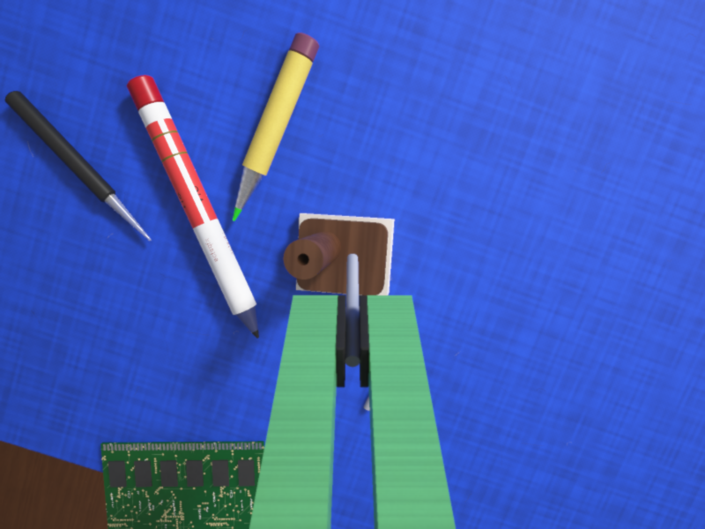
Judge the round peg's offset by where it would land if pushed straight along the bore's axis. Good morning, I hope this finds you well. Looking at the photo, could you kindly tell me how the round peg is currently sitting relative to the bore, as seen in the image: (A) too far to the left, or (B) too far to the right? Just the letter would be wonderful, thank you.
B

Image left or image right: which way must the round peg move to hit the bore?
Image left

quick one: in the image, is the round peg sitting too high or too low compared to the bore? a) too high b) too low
a

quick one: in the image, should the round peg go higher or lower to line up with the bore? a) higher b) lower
b

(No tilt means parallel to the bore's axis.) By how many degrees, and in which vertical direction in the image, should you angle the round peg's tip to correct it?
23.5° down

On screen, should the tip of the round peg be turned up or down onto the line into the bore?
down

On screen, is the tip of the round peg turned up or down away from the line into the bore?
up

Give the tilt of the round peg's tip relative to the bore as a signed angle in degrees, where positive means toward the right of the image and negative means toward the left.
-6.1°
